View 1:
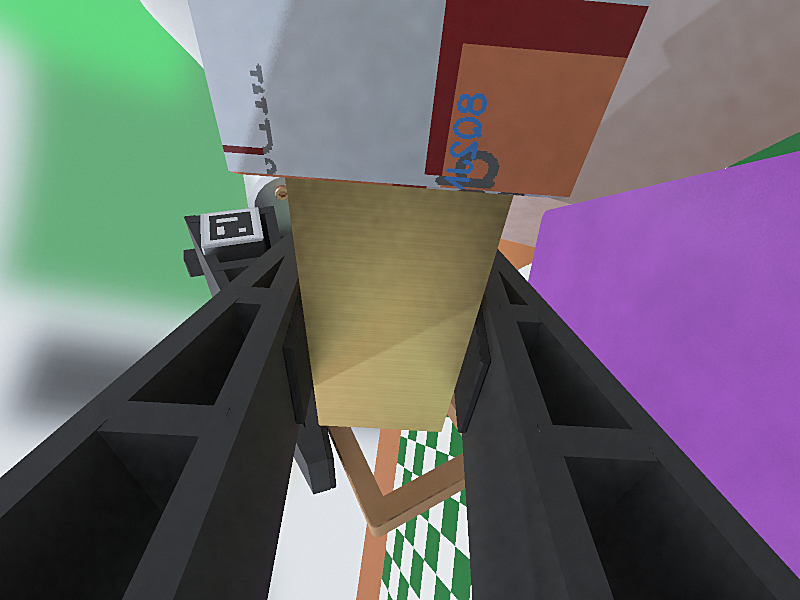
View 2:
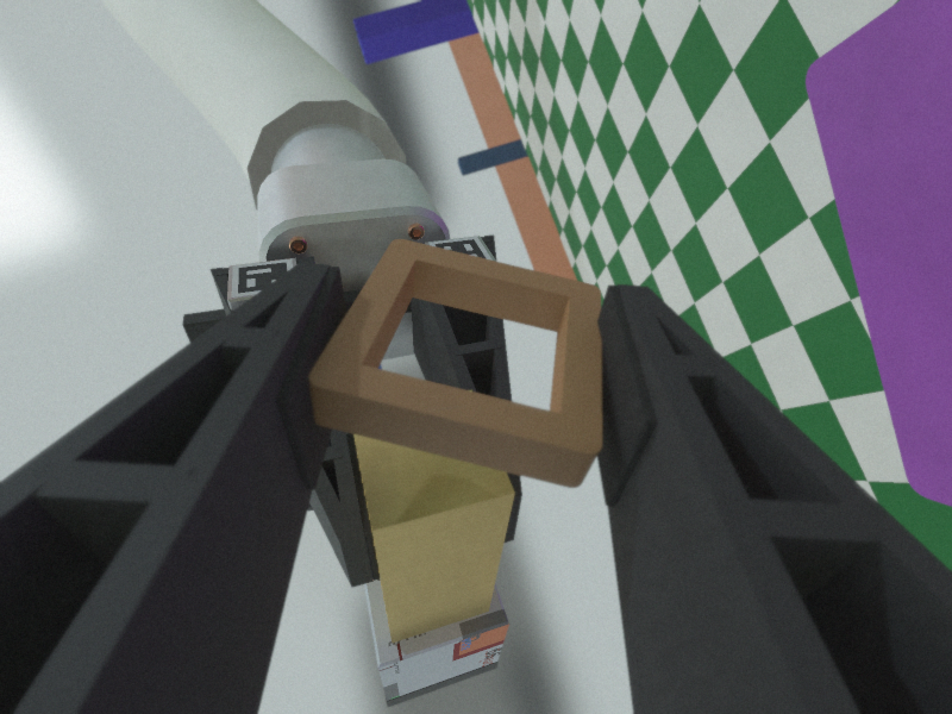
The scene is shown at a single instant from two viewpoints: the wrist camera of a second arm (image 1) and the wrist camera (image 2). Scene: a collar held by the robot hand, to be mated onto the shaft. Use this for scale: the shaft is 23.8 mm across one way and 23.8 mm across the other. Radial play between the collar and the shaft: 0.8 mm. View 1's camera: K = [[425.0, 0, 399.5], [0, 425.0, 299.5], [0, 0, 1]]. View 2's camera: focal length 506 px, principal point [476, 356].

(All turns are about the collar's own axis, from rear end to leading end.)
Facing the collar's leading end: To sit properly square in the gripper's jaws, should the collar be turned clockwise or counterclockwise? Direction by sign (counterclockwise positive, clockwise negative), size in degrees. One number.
-9
